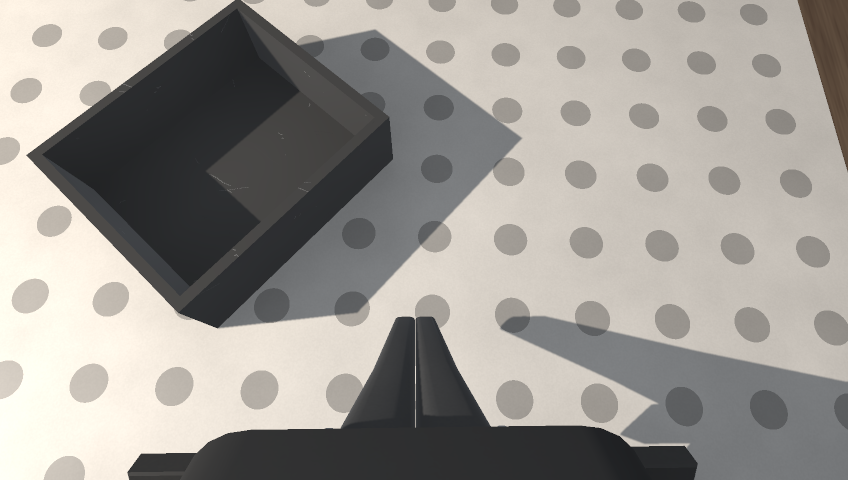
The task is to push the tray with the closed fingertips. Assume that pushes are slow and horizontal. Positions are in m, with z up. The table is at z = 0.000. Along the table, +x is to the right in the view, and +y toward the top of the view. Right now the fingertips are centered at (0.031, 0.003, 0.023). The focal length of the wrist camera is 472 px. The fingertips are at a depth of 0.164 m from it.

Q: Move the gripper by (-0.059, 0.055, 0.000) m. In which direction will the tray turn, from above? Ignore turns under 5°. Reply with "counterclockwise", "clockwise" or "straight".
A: straight
